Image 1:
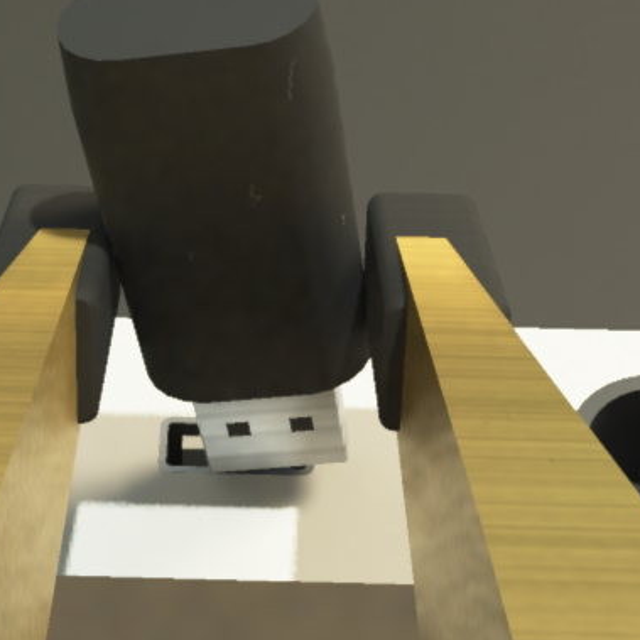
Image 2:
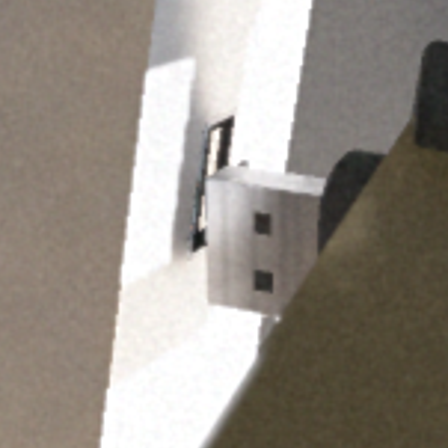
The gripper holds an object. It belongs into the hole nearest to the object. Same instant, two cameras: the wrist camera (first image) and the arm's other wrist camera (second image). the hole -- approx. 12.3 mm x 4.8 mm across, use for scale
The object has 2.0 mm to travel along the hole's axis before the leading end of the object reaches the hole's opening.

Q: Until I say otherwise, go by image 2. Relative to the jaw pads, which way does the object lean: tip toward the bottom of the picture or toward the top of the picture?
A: down

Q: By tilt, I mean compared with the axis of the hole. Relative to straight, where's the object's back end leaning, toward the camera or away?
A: It's leaning toward the camera.

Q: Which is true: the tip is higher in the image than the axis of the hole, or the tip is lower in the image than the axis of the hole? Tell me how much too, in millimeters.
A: lower, 4.1 mm

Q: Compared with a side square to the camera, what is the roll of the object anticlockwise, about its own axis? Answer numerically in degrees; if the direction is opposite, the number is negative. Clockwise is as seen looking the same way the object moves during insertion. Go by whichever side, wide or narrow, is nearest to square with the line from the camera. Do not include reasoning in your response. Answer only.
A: +23

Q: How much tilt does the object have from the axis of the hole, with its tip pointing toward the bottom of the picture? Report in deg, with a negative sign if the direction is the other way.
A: +9

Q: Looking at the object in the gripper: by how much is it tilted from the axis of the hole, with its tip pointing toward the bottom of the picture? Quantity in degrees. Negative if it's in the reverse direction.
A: +9
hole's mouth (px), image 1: [236, 445]
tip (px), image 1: [279, 448]
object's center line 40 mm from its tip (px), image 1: [203, 91]
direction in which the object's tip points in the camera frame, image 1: [0.16, 0.74, 0.66]
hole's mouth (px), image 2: [212, 184]
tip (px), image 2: [217, 234]
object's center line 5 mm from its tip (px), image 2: [267, 243]
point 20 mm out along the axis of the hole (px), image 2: [416, 253]
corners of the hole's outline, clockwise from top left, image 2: [207, 126], [235, 113], [216, 238], [190, 255]
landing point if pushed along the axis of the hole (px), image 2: [197, 227]
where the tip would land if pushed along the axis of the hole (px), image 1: [278, 462]

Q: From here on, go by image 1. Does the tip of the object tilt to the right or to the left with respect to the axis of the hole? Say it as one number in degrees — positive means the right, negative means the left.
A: +10

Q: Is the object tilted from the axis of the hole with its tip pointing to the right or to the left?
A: right
